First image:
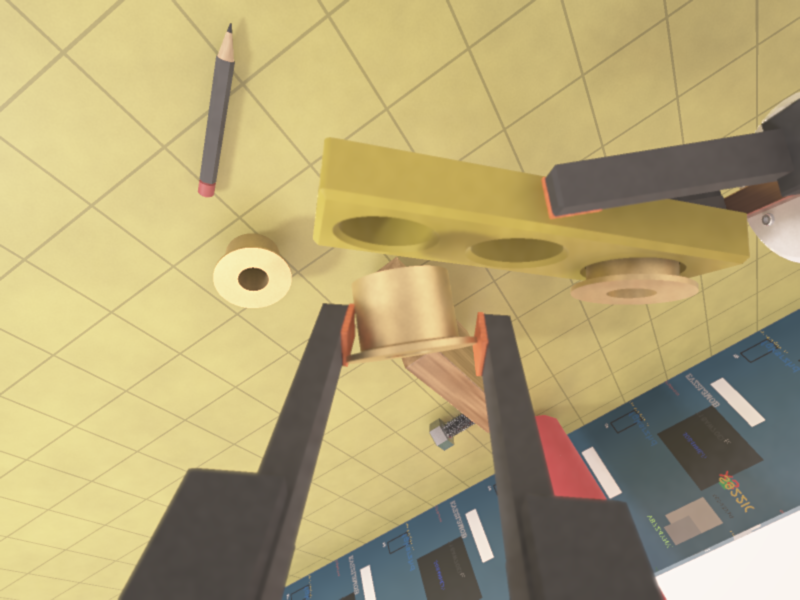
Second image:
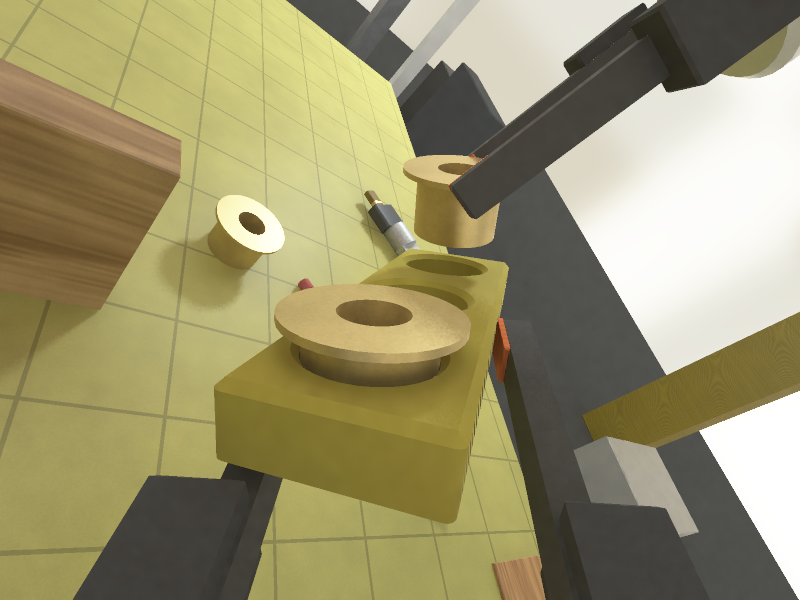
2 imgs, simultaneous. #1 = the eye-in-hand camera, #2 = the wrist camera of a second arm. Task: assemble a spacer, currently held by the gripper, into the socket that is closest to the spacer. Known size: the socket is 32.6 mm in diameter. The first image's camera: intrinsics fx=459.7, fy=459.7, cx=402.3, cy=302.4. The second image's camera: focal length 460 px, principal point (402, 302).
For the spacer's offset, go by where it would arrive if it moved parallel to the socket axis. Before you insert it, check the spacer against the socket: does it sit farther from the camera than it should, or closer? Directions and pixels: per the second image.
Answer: Closer
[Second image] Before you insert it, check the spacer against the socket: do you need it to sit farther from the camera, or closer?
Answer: Farther
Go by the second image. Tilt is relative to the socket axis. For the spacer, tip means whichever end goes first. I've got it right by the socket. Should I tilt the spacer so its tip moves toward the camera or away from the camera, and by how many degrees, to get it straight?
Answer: Tip toward the camera, 13°
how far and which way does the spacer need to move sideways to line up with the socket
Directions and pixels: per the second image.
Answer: 2 mm left
